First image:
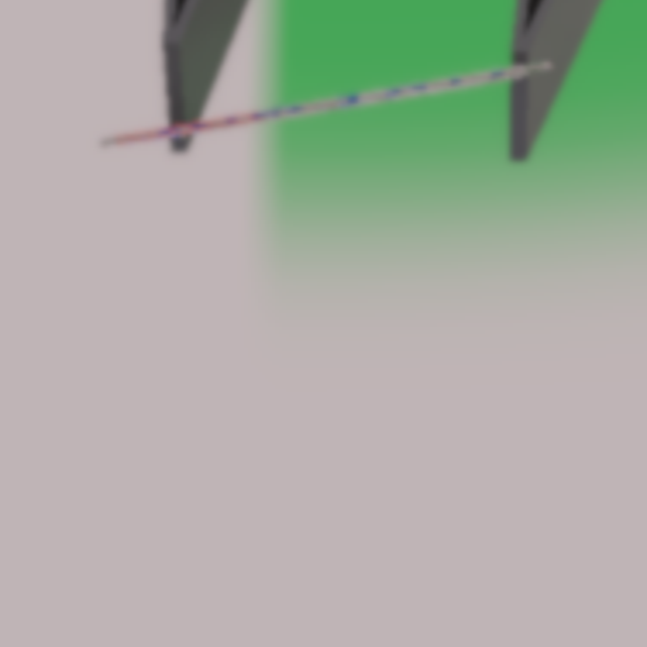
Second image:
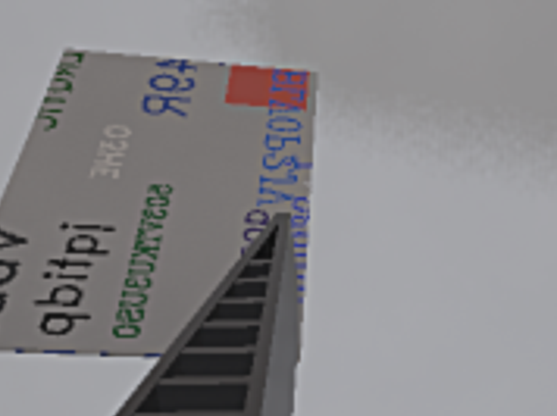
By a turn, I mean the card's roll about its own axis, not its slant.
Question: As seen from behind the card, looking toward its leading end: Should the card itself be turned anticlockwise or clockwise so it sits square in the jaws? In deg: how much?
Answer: 11 deg anticlockwise

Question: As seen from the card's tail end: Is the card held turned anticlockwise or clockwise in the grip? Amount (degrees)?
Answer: 11 deg clockwise
